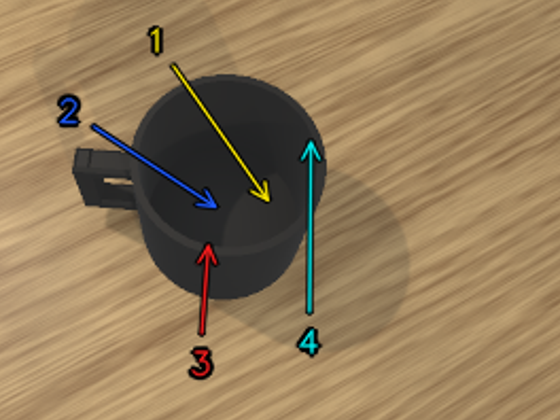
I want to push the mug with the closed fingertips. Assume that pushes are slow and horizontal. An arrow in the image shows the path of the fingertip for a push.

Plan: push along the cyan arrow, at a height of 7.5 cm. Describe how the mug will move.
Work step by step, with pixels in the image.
The push goes from [309, 312] to [310, 142].
In the image, it goes mostly up.
The center of mass is at [212, 196]. Projected to the push's height, it's at [214, 163].
The push's line passes right of the center of mass.
Pushing up, right of the center of mass, turns it counterclockwise.
Answer: It slides, and turns counterclockwise by about 30° (seen from above).
